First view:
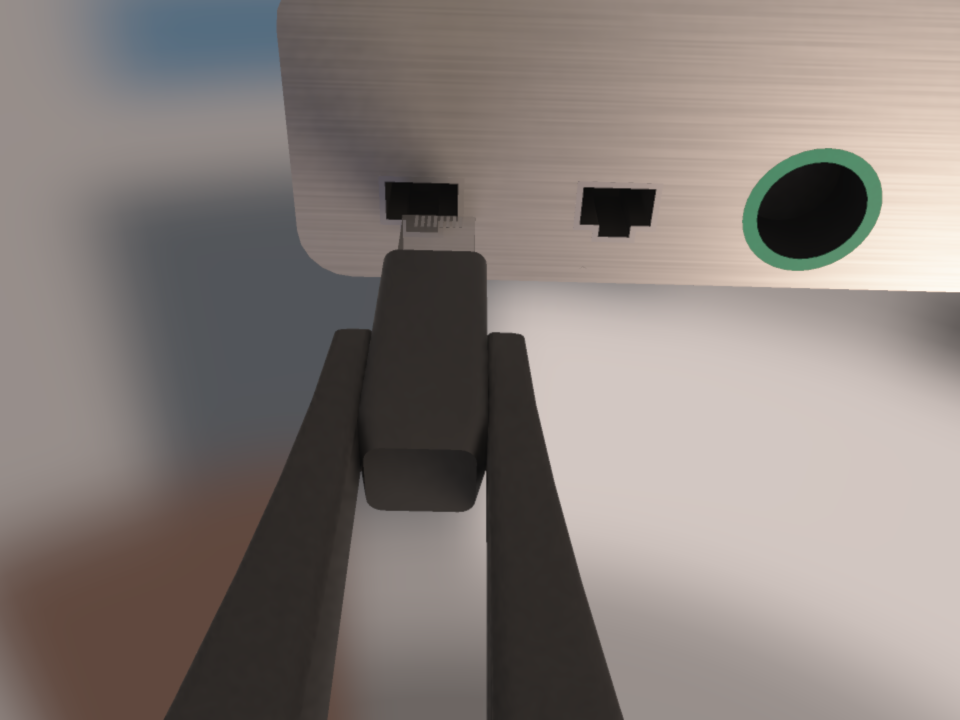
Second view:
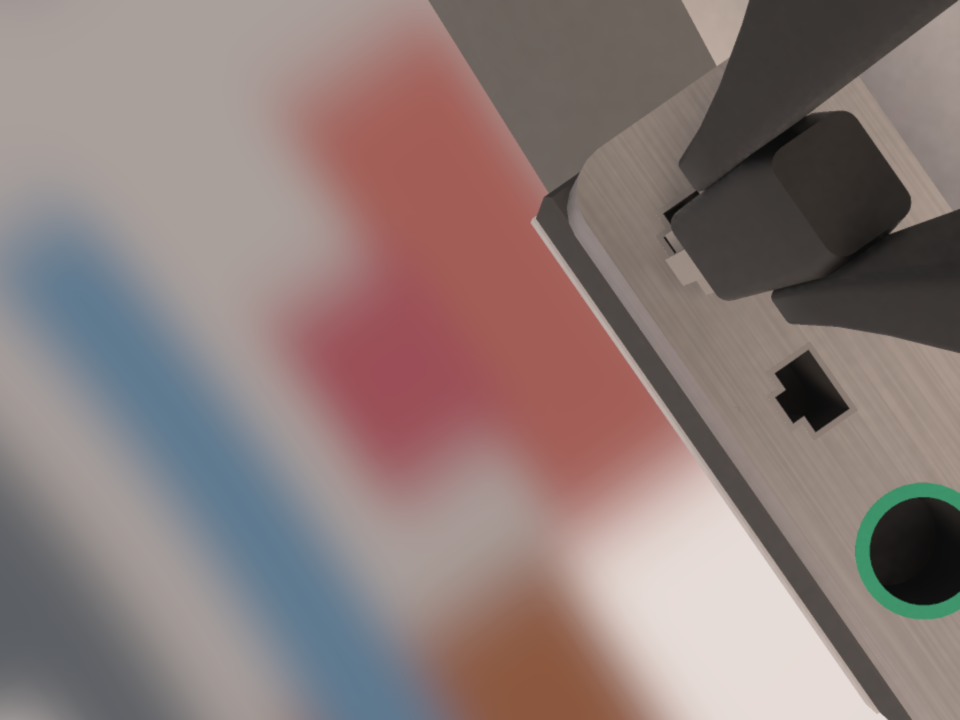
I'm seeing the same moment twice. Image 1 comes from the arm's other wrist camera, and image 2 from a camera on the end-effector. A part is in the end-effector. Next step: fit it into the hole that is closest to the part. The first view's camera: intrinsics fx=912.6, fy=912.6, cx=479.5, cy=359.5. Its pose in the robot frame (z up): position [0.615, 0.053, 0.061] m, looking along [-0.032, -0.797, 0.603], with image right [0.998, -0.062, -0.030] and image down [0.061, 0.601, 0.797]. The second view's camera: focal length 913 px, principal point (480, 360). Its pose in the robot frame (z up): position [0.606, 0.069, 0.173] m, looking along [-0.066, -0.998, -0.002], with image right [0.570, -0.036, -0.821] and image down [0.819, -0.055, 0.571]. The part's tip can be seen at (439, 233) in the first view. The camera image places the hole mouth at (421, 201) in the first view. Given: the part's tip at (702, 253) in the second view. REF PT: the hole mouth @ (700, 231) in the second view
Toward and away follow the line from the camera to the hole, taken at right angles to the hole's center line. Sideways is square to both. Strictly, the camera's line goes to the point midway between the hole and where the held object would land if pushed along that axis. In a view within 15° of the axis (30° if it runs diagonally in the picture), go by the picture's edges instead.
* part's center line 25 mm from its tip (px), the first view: (432, 320)
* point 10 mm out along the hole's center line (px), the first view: (418, 231)
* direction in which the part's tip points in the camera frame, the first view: [0.00, -0.60, 0.80]
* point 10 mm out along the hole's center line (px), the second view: (716, 221)
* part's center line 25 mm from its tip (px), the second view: (747, 230)
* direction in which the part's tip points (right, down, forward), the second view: [0.00, 0.01, 1.00]
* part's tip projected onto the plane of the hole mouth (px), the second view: (695, 257)
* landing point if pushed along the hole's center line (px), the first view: (440, 219)
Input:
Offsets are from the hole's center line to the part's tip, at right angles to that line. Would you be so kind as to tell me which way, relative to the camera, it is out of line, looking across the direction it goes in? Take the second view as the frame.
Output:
Toward the camera
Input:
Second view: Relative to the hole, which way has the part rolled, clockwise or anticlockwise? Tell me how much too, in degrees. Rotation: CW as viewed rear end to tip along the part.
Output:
0°
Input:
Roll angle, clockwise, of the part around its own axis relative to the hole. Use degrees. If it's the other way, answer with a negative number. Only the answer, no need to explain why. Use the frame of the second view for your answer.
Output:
0
